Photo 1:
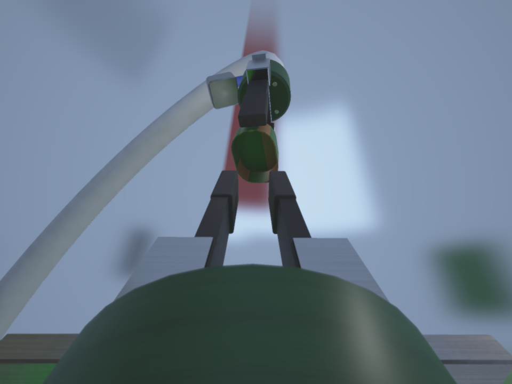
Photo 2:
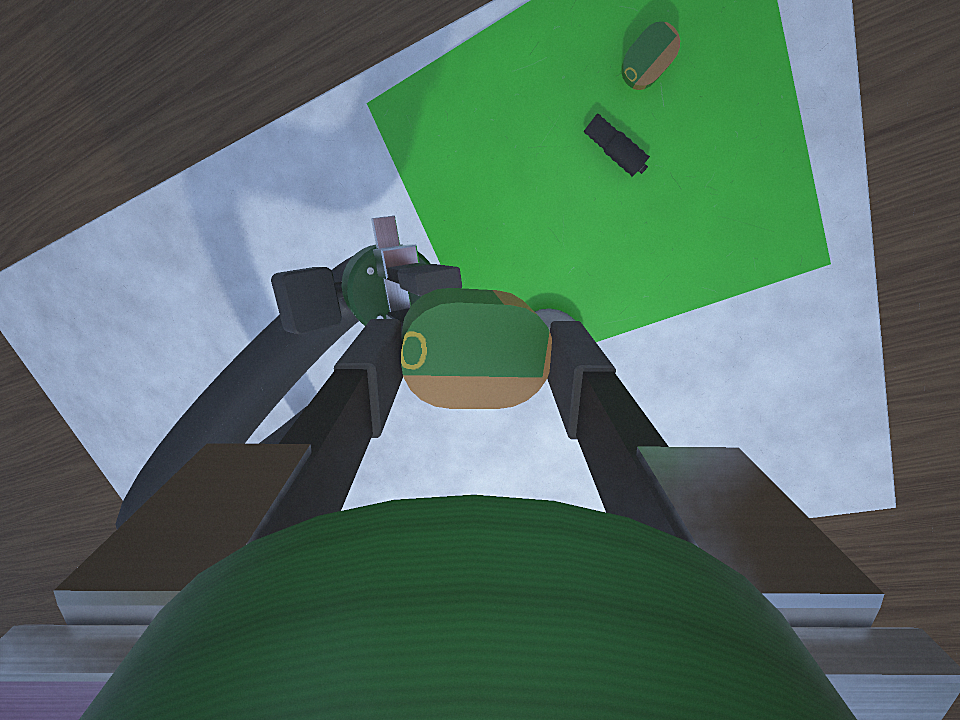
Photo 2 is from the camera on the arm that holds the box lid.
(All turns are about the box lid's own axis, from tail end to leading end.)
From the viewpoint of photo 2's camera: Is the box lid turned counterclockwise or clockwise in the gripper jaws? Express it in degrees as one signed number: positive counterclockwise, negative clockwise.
-4
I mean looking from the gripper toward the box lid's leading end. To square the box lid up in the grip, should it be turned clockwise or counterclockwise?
Counterclockwise
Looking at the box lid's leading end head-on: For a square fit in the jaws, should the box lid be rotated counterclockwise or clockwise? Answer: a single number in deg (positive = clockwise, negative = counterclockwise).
4
